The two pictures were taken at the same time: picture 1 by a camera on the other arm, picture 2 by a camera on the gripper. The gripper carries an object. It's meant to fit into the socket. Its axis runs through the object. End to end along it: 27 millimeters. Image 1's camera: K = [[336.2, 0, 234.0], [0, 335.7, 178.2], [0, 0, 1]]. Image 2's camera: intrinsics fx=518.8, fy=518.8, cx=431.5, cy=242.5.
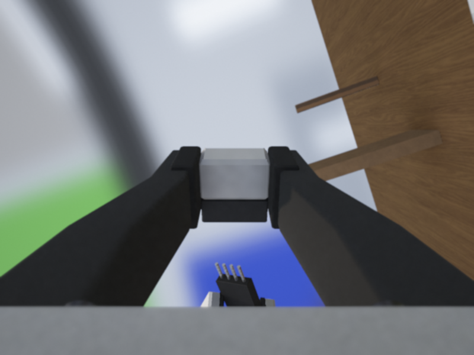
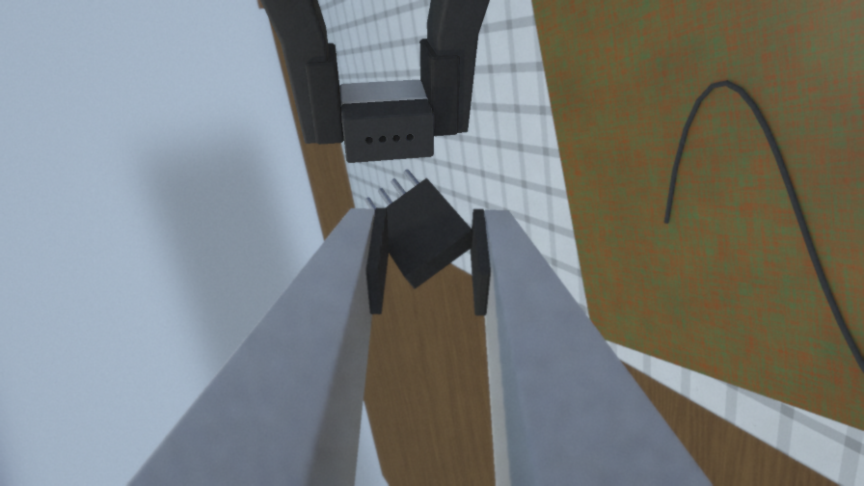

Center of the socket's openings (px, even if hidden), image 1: [234, 213]
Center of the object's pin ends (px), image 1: [227, 265]
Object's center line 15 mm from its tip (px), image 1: [237, 291]
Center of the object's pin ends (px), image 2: [387, 185]
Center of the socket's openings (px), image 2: [389, 139]
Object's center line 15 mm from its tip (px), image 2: [415, 223]
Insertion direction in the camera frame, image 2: [-0.16, -0.62, 0.77]
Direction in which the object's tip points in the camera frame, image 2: [-0.44, -0.58, 0.69]
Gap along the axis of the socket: 23.7 mm
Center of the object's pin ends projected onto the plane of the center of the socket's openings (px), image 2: [378, 136]
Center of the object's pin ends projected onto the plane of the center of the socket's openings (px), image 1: [226, 215]

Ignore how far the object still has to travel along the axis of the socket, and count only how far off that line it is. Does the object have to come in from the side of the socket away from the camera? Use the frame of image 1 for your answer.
No

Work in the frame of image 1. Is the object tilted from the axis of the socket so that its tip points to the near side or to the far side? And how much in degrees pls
1° to the near side

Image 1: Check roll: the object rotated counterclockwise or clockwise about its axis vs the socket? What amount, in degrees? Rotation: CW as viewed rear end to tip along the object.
27° counterclockwise

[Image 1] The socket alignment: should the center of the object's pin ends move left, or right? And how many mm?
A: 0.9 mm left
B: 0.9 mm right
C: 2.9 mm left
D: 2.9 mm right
D

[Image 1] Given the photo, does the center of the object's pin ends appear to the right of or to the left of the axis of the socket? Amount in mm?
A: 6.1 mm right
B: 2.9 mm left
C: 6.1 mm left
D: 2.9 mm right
B

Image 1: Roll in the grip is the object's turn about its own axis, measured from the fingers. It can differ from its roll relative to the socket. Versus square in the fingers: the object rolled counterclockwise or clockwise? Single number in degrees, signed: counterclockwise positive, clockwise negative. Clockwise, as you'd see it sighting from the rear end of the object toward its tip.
+26

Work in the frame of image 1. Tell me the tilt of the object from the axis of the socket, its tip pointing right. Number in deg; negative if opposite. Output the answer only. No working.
-17
